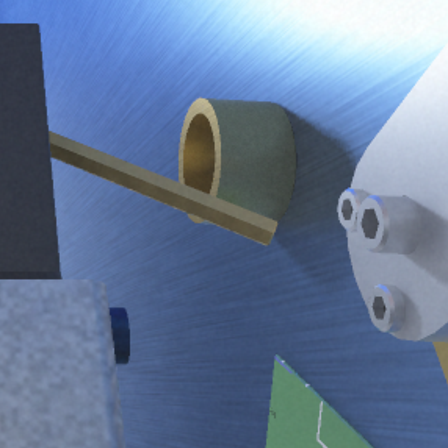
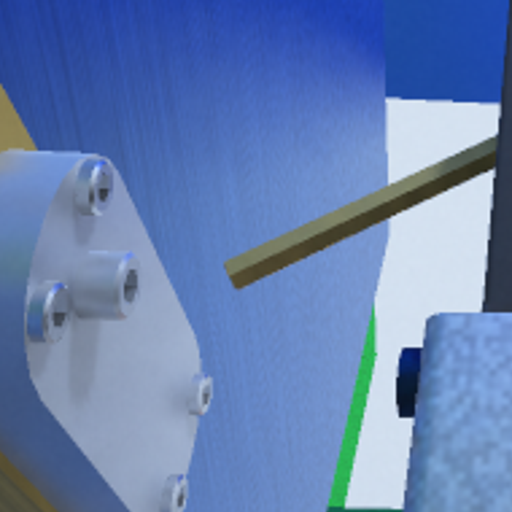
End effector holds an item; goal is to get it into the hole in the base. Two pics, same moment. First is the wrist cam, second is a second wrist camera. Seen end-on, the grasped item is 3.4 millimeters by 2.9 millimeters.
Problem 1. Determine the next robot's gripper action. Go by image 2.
Tilt the item's tail end 29 degrees down in the image and 8 degrees toward the camera, pivoting on its tip. Shift the item 1.3 mm down in the image and 2.8 mm away from the camera. Then slide it straight in.
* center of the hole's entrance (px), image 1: (369, 223)
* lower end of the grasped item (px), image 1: (273, 234)
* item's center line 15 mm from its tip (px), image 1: (149, 184)
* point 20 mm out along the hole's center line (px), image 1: (196, 215)
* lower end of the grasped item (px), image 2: (230, 276)
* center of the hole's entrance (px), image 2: (130, 286)
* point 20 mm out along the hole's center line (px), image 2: (339, 294)
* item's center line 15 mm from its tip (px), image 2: (376, 207)
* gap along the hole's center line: 10.1 mm
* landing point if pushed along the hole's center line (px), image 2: (121, 272)
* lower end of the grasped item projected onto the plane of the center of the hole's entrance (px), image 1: (358, 238)

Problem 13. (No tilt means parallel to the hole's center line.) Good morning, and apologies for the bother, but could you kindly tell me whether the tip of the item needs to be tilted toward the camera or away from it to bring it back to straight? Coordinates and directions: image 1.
Away

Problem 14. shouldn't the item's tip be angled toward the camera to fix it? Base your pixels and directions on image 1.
no
